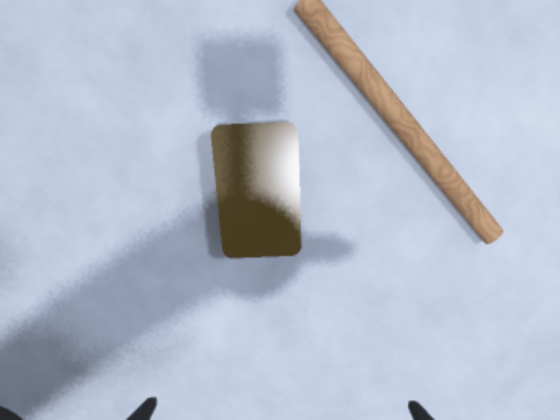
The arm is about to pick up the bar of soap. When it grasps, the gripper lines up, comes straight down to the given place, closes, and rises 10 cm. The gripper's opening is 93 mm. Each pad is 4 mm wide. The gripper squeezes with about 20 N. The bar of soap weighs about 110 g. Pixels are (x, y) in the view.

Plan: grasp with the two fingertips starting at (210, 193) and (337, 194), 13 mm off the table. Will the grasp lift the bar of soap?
Yes
